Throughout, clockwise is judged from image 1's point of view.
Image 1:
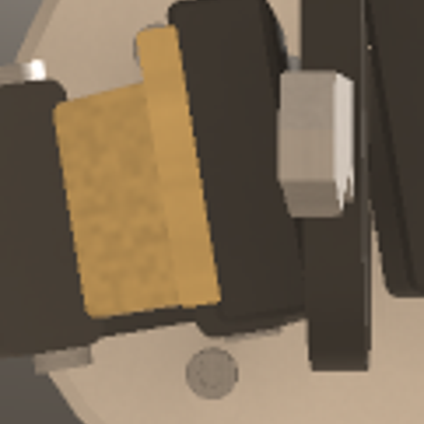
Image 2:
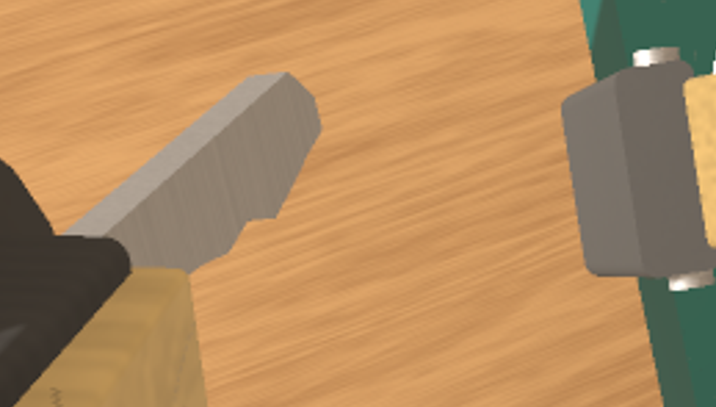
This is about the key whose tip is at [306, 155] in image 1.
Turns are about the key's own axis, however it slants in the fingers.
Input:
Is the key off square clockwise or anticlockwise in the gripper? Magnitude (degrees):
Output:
9° clockwise
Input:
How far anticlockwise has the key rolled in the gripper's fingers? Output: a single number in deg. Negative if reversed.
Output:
-9
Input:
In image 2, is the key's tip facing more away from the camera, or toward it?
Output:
Away
